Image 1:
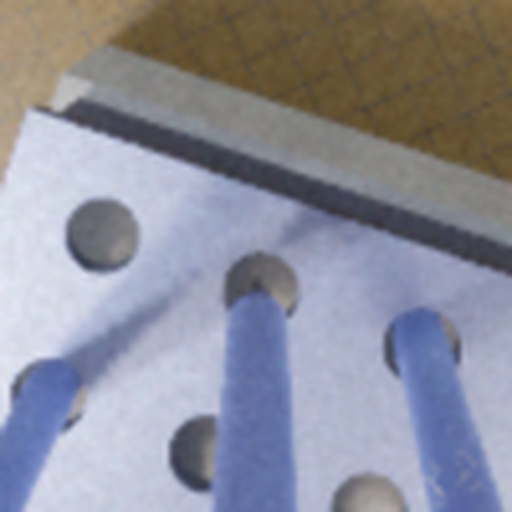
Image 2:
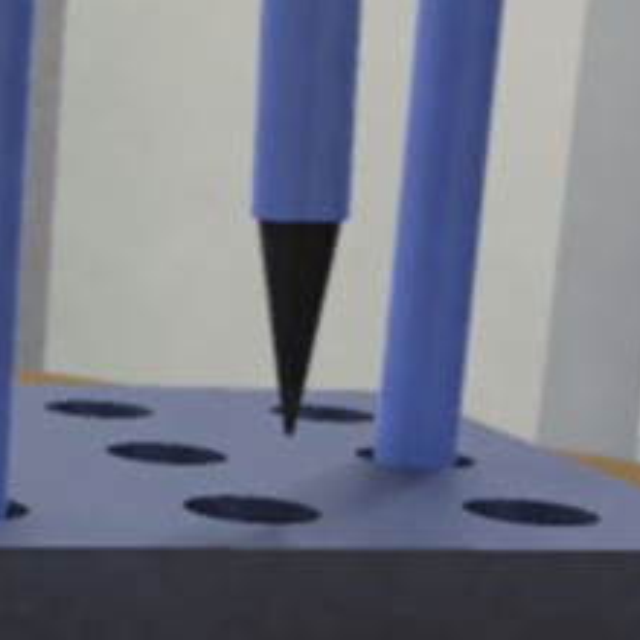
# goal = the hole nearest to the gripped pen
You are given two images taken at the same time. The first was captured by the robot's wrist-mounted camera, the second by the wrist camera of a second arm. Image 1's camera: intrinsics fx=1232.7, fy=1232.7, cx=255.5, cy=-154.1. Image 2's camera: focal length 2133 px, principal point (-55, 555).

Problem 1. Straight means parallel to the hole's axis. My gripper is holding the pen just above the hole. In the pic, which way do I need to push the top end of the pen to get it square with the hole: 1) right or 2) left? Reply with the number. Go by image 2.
1

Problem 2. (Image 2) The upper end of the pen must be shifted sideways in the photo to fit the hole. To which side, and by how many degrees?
Right, 2°

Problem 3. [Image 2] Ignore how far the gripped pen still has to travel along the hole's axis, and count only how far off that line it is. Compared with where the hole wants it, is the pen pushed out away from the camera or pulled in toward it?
Pulled in

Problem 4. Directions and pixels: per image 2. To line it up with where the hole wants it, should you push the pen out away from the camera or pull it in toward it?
Push out

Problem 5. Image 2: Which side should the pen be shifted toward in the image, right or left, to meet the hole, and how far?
Left, 3 mm
